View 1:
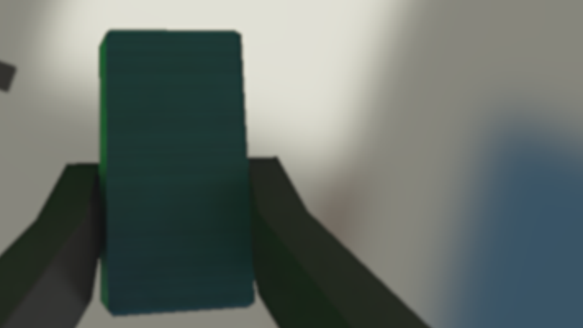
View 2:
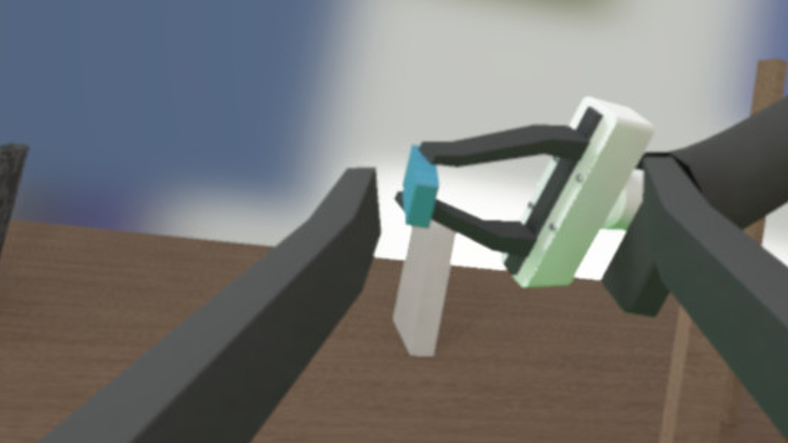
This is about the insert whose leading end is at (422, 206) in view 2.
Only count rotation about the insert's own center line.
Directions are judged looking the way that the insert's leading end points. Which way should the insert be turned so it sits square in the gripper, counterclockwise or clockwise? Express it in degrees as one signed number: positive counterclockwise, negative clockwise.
12.0
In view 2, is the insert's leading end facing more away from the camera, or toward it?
toward
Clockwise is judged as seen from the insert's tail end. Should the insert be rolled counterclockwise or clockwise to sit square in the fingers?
counterclockwise
